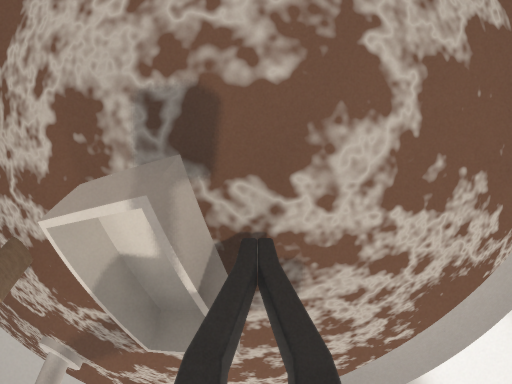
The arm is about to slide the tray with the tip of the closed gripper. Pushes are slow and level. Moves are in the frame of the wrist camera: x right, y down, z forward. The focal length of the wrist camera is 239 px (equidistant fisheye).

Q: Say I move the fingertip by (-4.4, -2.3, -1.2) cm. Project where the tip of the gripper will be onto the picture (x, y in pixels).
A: (162, 207)

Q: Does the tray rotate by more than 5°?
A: Yes.

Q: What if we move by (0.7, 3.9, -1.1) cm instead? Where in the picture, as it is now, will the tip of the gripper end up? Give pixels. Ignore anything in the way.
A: (272, 328)

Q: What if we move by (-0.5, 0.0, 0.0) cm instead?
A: (248, 252)

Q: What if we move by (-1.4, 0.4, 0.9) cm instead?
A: (232, 253)

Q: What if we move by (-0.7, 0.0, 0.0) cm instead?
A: (242, 252)
